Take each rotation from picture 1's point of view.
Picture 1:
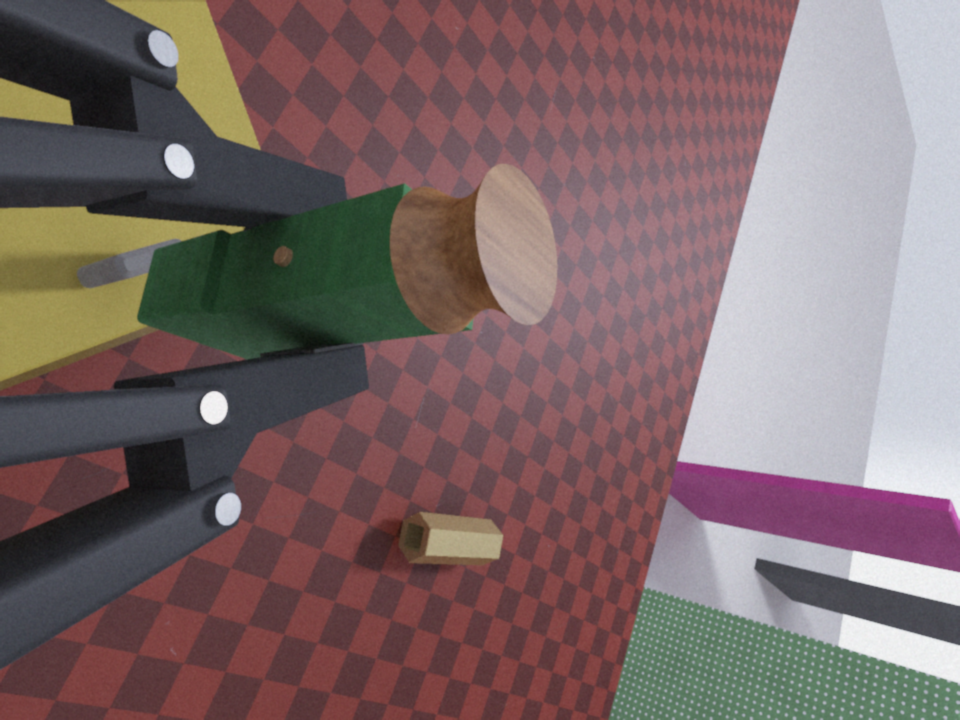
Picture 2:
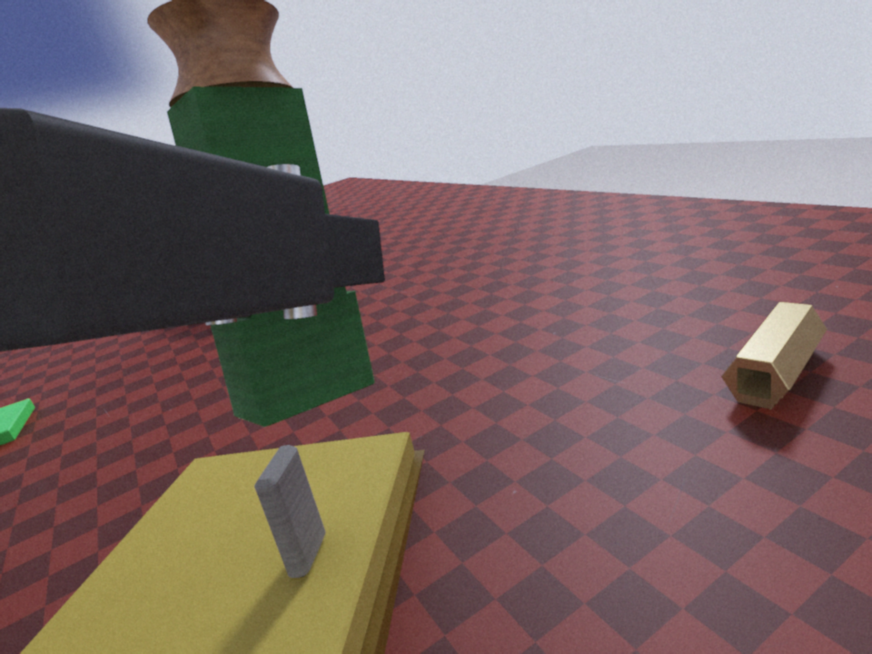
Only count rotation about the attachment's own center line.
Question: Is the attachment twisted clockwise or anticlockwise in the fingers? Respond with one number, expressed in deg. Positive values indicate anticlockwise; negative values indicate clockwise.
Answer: -24
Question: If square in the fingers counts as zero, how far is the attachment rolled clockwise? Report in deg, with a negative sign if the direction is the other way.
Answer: 24
